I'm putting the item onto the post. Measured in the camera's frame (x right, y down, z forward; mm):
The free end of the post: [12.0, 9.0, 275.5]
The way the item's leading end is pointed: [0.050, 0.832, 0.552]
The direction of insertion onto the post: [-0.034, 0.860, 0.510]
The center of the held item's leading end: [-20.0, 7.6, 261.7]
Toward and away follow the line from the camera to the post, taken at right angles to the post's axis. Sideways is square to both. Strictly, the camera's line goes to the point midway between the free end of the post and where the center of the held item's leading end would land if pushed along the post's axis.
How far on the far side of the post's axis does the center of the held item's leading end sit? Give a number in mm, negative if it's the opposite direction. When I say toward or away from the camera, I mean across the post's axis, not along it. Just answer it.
-11

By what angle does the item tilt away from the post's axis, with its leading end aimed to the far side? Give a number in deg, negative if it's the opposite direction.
3

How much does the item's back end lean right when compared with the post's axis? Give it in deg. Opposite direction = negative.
-5

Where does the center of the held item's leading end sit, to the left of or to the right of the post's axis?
Left
